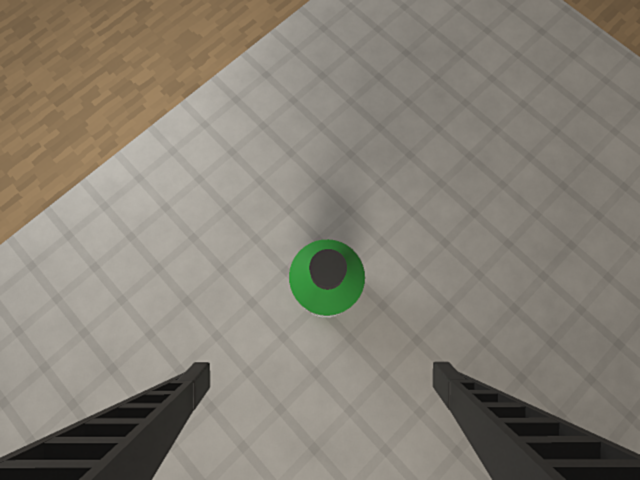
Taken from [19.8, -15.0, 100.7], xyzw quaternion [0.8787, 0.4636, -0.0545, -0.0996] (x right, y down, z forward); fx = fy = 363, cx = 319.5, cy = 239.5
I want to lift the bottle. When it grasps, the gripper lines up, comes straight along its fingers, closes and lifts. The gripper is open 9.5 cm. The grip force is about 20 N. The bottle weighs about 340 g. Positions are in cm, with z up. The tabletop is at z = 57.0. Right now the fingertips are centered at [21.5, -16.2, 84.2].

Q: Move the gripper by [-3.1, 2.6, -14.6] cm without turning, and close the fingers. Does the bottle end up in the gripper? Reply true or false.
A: false

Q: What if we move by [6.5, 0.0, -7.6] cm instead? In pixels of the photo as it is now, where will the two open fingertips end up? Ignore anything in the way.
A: [302, 452] and [461, 451]

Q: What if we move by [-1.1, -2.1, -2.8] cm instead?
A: [180, 373] and [369, 372]

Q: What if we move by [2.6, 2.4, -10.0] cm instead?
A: [302, 368] and [440, 367]

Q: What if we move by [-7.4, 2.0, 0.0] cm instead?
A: [167, 213] and [368, 212]

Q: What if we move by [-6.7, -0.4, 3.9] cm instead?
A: [72, 232] and [338, 231]

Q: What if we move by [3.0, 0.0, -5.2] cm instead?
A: [266, 410] and [438, 409]

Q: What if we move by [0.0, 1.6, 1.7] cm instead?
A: [232, 357] and [477, 356]
